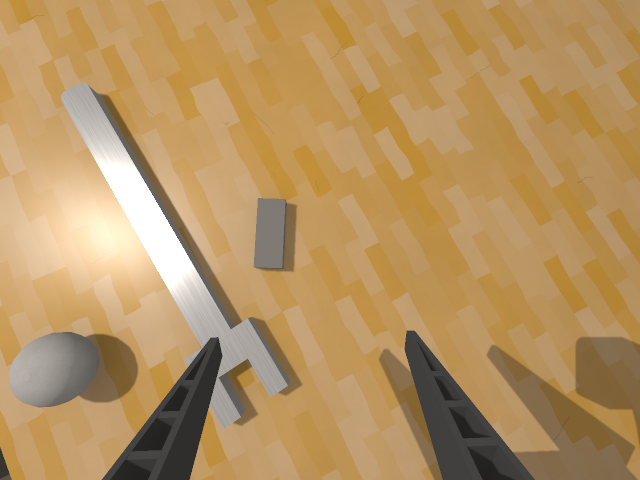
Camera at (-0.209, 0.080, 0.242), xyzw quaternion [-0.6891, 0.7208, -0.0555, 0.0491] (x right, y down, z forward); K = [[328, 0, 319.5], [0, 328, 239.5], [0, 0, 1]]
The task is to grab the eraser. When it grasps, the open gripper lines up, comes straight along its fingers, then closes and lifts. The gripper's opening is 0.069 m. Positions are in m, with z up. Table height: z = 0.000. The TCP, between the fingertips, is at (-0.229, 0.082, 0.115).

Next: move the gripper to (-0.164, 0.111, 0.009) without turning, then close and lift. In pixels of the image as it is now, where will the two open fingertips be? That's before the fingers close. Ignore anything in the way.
(224, 229) and (320, 226)

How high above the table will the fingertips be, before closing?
0.009 m

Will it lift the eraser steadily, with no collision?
Yes

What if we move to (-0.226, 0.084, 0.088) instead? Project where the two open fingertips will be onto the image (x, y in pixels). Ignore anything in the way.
(234, 331) and (386, 325)

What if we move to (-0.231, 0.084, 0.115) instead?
(214, 354) and (400, 348)

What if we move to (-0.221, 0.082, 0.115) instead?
(220, 324) and (403, 318)

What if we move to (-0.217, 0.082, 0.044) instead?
(255, 305) and (372, 301)
